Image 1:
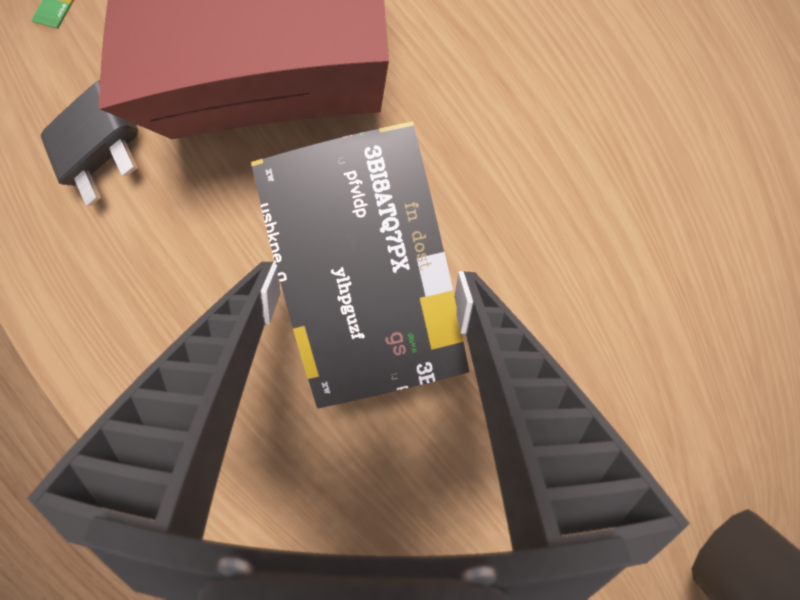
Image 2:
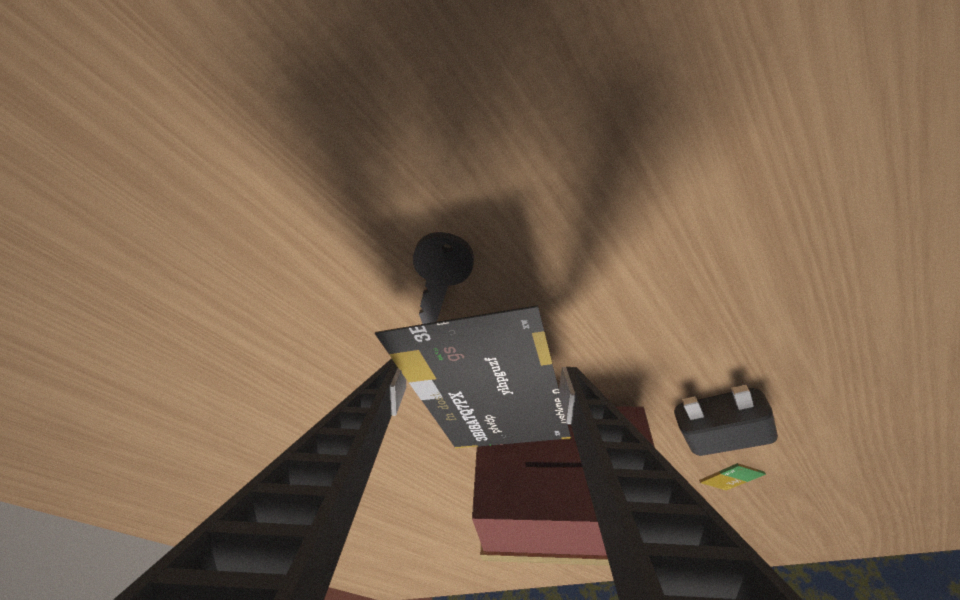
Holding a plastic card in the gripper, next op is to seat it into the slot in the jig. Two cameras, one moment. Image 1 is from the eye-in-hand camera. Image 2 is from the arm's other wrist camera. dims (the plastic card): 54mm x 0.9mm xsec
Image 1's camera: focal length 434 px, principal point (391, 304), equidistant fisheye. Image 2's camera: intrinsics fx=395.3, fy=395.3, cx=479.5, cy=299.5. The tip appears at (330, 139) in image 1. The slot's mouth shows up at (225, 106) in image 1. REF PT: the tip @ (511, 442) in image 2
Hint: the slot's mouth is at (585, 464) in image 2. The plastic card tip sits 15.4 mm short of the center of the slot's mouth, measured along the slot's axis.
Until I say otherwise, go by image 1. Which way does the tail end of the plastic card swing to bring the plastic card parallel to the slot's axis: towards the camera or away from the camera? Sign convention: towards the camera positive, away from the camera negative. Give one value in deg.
-3
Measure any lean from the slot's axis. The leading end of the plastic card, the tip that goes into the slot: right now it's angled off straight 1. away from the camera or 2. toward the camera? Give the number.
1
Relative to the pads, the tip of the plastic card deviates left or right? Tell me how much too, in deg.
Left, 17 degrees
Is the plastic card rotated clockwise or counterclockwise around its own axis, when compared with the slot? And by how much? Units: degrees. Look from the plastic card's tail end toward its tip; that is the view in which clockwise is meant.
Counterclockwise, 1 degree
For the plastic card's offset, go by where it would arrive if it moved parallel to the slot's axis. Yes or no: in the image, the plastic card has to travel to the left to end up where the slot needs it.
Yes
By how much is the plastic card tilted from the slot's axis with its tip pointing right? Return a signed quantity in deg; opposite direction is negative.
-9
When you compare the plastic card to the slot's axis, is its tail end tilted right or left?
Right
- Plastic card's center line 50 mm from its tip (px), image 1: (367, 289)
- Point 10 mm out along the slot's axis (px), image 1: (225, 134)
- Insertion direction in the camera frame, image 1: [-0.07, -0.98, -0.18]
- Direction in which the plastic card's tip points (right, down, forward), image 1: [-0.23, -0.96, -0.17]
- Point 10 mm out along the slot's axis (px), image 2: (586, 455)
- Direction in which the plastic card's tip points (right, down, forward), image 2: [0.27, 0.69, 0.67]
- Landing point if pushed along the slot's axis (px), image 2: (513, 457)
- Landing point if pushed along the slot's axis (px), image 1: (328, 95)
